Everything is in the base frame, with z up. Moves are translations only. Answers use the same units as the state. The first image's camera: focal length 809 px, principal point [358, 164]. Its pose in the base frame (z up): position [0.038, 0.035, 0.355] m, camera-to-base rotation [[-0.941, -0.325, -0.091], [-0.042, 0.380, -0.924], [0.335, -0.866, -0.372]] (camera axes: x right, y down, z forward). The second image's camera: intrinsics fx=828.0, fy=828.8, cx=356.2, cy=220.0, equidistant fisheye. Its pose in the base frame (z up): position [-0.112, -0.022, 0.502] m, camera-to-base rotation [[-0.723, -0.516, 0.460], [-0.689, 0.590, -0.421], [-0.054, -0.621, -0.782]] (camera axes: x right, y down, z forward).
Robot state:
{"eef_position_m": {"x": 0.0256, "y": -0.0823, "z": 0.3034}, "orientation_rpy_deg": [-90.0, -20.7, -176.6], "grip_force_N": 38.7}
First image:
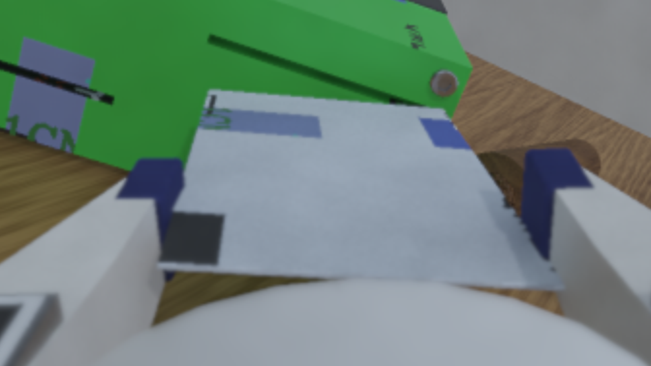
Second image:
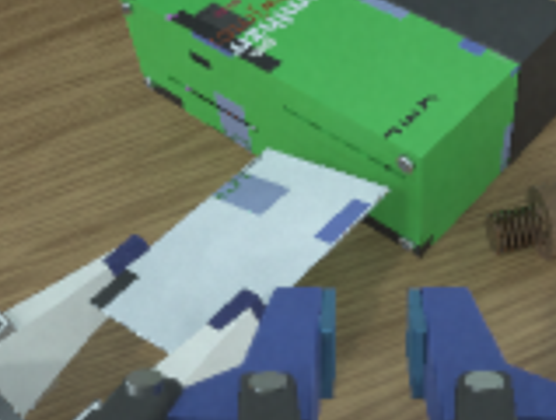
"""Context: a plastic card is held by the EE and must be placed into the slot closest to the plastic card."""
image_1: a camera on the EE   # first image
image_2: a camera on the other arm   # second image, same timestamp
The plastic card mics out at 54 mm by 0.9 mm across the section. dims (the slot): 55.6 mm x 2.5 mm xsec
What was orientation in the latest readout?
[-90.0, -20.7, -176.6]
